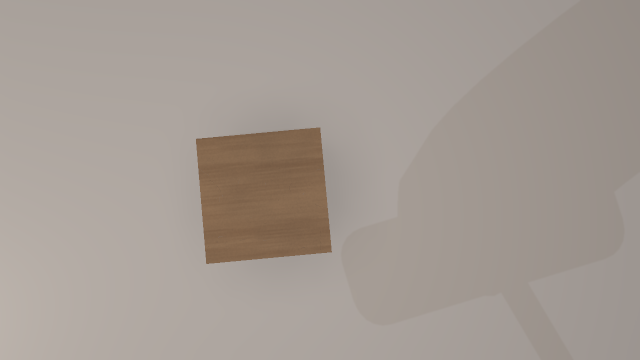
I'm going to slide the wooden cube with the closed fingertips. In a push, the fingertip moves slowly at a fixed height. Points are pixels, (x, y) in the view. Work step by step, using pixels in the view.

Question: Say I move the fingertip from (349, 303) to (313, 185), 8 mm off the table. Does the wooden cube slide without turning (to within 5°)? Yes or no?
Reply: Center of mass: (271, 194)
Looking along the push, its line passes 21 mm right of the center of mass.
Pushing on the right turns it counterclockwise.
Answer: No
